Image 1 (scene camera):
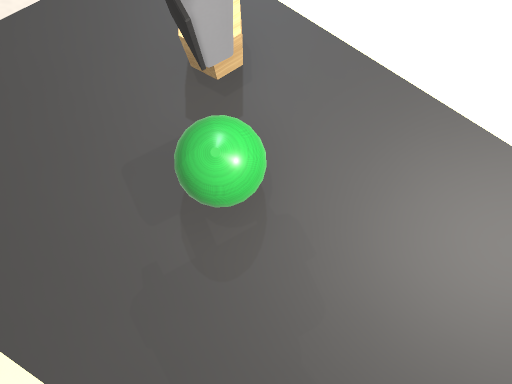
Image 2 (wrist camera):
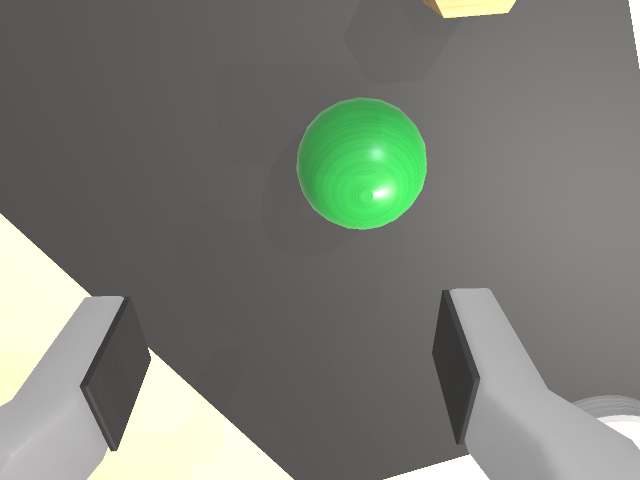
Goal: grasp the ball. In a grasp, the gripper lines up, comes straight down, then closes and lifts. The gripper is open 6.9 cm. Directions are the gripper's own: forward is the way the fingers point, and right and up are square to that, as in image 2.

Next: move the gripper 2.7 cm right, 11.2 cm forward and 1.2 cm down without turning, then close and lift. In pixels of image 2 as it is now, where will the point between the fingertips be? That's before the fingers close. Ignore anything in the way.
[362, 165]

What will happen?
It's held firmly, and lifts cleanly.

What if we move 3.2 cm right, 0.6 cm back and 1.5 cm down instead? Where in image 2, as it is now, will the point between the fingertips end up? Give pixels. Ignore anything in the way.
[424, 387]

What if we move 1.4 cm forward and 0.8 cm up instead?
[289, 264]

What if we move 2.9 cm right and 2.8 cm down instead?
[402, 397]

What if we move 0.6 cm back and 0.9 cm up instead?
[286, 313]
